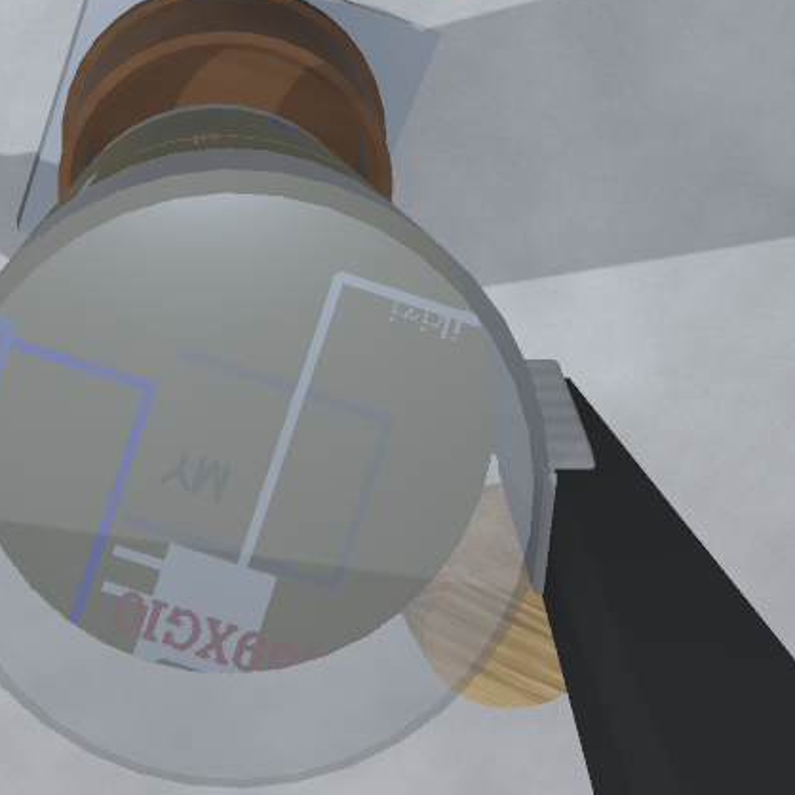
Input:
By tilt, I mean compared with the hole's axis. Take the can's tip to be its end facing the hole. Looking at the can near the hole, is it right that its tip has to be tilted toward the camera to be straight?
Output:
Yes

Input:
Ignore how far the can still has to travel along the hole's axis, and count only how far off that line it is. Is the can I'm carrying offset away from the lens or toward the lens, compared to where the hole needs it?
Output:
It's offset away from the lens.

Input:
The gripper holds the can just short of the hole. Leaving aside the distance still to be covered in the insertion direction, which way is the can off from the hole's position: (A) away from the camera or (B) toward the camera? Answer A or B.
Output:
A

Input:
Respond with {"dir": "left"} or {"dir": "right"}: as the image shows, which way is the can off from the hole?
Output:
{"dir": "left"}

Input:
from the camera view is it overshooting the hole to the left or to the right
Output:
to the left

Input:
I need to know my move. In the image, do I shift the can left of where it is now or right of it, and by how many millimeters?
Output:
Right of it, 2.1 mm
